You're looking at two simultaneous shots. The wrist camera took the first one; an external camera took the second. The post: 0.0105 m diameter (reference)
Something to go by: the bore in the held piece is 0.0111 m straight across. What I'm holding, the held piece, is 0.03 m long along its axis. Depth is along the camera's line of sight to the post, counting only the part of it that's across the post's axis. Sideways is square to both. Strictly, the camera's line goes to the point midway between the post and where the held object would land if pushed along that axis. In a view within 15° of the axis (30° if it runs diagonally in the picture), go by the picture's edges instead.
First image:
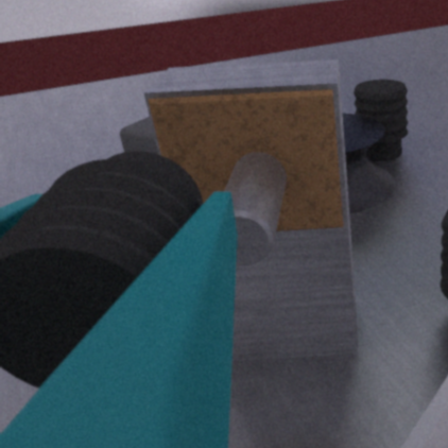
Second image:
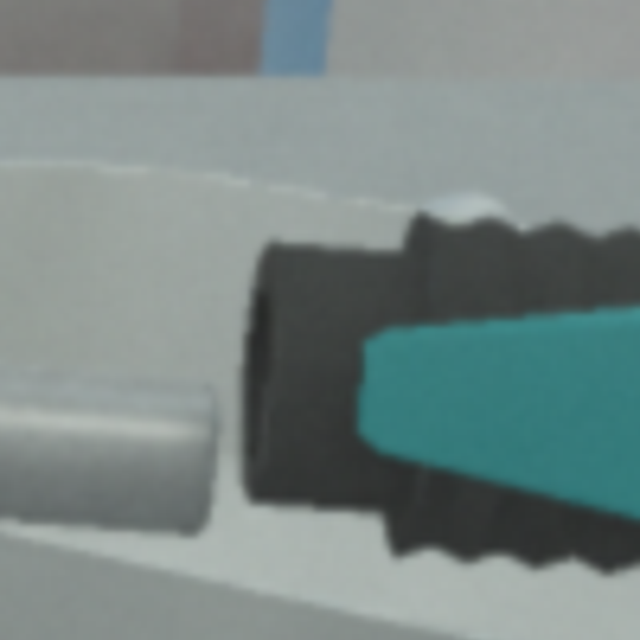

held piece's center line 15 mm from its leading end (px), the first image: (116, 254)
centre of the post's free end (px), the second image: (211, 459)
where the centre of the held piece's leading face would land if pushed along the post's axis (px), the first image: (149, 198)
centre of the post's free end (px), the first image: (240, 241)

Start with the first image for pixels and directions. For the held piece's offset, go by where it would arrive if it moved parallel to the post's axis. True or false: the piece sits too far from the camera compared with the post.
False

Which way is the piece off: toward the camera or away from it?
Toward the camera, 0.8 mm.
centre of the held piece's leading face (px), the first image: (146, 201)
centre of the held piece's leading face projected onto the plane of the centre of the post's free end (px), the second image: (238, 371)
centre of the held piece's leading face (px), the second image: (256, 372)
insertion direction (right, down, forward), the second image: [-1.00, -0.08, 0.01]

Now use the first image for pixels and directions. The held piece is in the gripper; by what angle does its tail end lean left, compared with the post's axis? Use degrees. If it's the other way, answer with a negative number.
-1

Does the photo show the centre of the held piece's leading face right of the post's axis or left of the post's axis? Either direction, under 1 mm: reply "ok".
left

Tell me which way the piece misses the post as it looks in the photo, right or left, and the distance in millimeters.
Left, 15.3 millimeters
